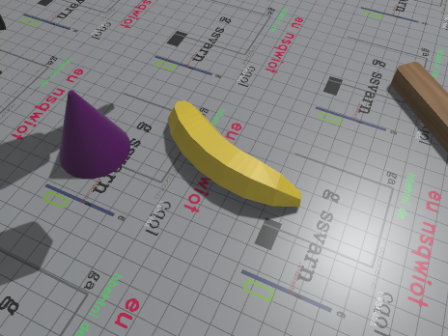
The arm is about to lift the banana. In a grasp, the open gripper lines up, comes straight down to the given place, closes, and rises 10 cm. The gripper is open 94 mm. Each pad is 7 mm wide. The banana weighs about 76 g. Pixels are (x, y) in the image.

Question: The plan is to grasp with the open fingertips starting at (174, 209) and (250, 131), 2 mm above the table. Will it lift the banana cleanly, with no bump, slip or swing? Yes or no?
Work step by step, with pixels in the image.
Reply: Way in: clear.
The fingers overlap it by 28 mm from their tips.
Width at the pads: 35 mm
Once gripped, the pads press on it about 5° from head-on.
Weight: about 76 g
Center of mass: (220, 154), 5 mm horizontally from the middle of where it's gripped
The pads can hold that.
Answer: Yes
